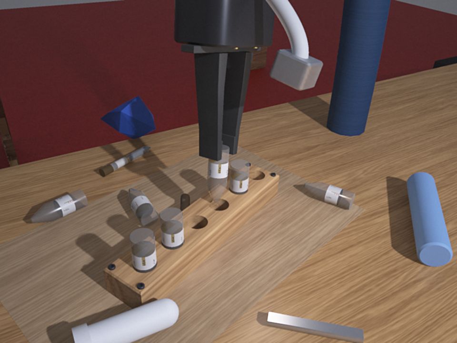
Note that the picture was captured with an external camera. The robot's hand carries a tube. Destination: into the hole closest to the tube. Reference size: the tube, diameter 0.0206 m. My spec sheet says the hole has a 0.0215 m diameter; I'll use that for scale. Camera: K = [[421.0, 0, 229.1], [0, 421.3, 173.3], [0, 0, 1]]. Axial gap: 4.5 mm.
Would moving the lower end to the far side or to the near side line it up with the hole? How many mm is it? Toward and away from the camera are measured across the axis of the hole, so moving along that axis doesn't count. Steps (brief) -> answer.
Lower end at (215,201), hole at (219,204)
Gap along the axis ≈ 4.5 mm
Pushed straight in, it lands at (215,204)
Its miss has a component of 0.0 px to the far side
Scale that way ≈ 0.57 px/mm
Offset = 0.0 / 0.57 = 0.0 mm
So: 0.0 mm

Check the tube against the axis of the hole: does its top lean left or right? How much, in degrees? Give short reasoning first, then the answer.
Lower end at (215,201)
30 mm back along its center line: (217,174)
If it were straight, that would be at (216,177)
The difference has a component of 1.0 px right
At about 0.98 px/mm, that's 1.0 / 0.98 = 1.0 mm
Its top leans asin(1.0 / 30) = 2° that way, so its lower end points left
So: 2 degrees right

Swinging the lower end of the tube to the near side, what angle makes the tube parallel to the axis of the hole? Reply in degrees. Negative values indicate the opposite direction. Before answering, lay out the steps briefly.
Lower end at (215,201)
30 mm back along its center line: (217,174)
If it were straight, that would be at (216,177)
The difference has a component of 3.6 px to the far side
At about 0.54 px/mm, that's 3.6 / 0.54 = 6.7 mm
Its top leans asin(6.7 / 30) = 13° that way, so its lower end points to the near side
So: -13

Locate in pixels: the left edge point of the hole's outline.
(209,204)

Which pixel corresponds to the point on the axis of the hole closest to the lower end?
(219,201)
